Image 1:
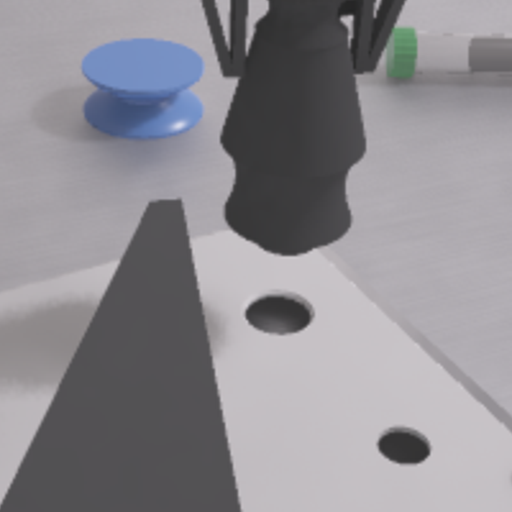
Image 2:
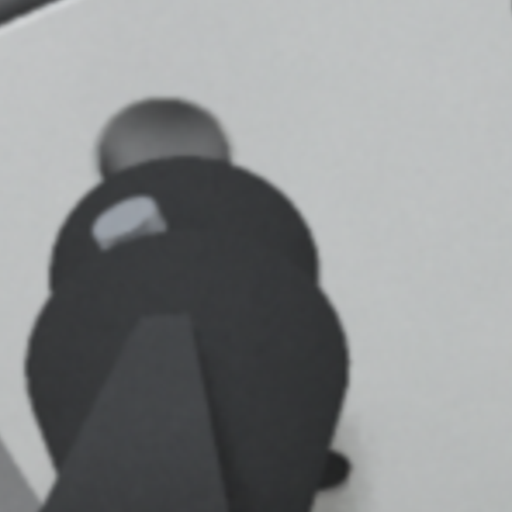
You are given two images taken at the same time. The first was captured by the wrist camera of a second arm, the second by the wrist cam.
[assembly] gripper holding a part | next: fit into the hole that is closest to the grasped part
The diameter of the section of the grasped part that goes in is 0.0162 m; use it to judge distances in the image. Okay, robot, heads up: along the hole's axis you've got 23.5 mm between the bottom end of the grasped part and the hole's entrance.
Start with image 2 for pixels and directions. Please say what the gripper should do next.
Move the part 2 mm left. Then slide it straight in.
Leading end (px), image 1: (285, 237)
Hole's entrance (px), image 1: (278, 311)
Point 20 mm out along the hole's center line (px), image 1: (283, 244)
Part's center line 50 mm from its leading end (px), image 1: (301, 38)
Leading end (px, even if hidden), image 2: (184, 252)
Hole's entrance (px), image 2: (164, 164)
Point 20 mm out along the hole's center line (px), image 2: (165, 239)
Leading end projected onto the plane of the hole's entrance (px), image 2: (181, 162)
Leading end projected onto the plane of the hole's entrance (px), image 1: (279, 316)
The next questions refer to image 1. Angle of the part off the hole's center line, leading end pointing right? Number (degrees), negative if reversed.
0
